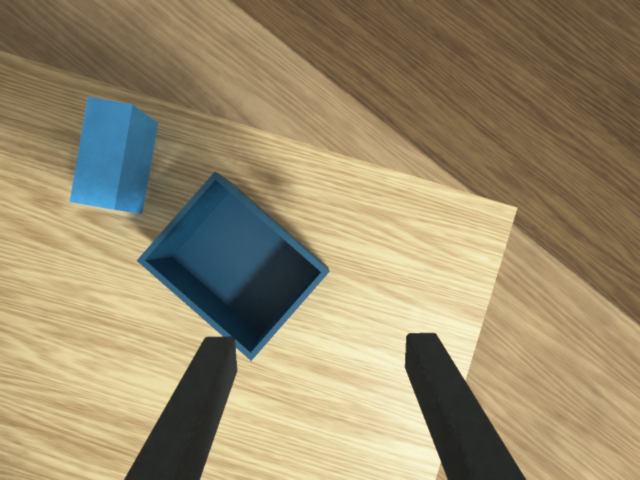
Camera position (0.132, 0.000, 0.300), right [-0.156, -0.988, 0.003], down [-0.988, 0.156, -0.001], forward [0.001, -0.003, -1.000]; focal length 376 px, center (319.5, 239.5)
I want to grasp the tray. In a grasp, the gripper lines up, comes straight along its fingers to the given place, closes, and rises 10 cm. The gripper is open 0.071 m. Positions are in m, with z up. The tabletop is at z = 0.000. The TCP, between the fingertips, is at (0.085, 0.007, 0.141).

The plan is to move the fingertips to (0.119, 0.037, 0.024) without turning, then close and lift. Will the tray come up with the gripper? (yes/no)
no

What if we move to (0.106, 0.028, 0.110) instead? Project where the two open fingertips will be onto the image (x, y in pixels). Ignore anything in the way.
(202, 300) and (342, 298)

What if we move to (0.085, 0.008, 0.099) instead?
(251, 330) and (383, 327)

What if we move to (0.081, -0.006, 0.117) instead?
(273, 341) and (419, 338)

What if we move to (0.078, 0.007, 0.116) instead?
(250, 350) and (394, 348)
